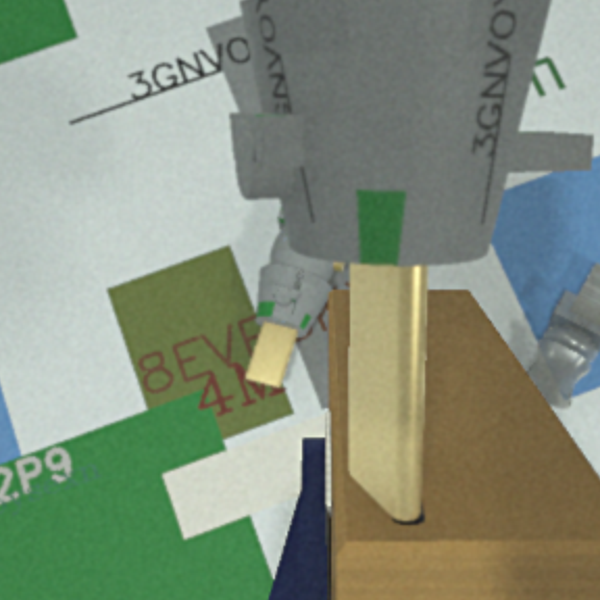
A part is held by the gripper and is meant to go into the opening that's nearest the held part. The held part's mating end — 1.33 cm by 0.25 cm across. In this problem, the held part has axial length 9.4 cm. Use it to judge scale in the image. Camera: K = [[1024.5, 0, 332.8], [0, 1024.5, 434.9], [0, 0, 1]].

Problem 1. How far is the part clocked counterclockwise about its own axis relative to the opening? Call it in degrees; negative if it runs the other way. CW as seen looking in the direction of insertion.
18
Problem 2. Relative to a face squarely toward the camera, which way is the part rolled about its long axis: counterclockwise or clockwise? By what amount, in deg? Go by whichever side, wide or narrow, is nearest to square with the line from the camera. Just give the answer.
Counterclockwise, 22°
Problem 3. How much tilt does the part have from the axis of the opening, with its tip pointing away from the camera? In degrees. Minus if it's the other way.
-1
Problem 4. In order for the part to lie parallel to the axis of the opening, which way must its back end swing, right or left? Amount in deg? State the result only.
0°
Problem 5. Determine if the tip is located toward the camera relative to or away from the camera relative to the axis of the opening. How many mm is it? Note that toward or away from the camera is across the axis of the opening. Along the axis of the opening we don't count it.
Toward, 4 mm
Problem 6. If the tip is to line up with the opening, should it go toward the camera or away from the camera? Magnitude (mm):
Away, 4 mm
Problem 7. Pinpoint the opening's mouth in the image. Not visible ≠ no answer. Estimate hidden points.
[403, 495]
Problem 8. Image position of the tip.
[382, 493]
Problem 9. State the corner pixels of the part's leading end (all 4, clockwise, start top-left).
[347, 472], [370, 469], [422, 517], [396, 521]
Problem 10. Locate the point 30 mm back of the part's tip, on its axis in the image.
[388, 149]
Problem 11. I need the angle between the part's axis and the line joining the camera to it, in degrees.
68°
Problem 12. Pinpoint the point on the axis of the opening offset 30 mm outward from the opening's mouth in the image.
[411, 168]
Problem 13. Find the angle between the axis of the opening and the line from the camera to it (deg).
67°
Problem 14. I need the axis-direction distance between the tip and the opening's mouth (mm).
2 mm
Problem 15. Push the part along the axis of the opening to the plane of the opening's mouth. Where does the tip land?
[382, 512]
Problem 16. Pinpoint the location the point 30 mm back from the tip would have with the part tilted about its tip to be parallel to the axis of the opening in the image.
[388, 149]
